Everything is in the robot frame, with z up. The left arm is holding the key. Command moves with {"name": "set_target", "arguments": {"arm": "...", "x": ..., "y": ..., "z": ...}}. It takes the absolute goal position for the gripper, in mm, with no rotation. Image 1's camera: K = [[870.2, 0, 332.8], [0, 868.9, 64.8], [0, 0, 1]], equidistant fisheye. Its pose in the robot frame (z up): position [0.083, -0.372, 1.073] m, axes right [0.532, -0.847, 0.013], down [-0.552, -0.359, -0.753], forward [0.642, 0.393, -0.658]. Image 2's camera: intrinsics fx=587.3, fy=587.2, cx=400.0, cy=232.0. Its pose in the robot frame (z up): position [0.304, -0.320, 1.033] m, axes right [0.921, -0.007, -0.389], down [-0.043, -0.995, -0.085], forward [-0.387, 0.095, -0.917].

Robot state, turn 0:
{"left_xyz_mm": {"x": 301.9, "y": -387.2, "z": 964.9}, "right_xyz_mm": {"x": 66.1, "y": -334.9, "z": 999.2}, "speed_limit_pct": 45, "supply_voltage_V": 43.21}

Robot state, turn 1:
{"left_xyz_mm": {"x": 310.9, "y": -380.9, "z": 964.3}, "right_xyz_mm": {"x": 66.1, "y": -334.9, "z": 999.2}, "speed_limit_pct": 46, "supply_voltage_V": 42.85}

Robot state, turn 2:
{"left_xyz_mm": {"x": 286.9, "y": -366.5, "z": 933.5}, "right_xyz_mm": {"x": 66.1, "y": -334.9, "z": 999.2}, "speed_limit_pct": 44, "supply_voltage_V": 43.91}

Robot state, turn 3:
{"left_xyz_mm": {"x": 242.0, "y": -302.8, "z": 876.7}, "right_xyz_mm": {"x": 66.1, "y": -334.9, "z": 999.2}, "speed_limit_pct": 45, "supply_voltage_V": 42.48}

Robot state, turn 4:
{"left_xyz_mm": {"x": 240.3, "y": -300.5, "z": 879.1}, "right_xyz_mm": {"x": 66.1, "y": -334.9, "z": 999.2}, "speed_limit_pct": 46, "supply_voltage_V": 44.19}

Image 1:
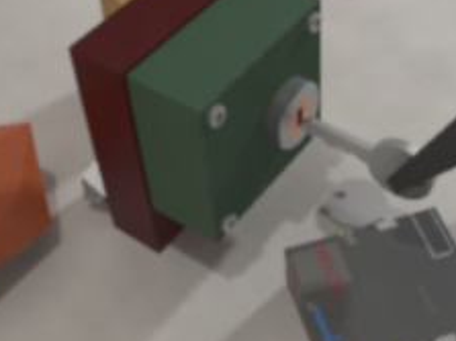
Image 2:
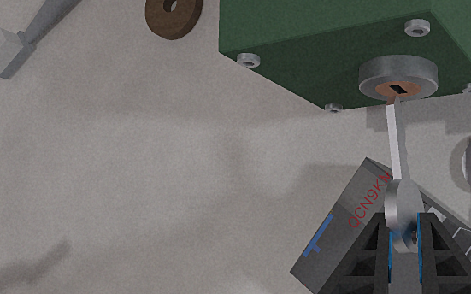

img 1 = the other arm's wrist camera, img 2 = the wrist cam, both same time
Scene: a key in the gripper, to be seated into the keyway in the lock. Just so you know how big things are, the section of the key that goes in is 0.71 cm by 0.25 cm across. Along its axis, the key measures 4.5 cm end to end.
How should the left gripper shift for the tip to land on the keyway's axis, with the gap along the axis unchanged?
{"name": "set_target", "arguments": {"arm": "left", "x": 242.0, "y": -300.5, "z": 879.6}}

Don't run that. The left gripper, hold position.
{"name": "set_target", "arguments": {"arm": "left", "x": 240.3, "y": -300.5, "z": 879.1}}

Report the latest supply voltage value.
44.19 V
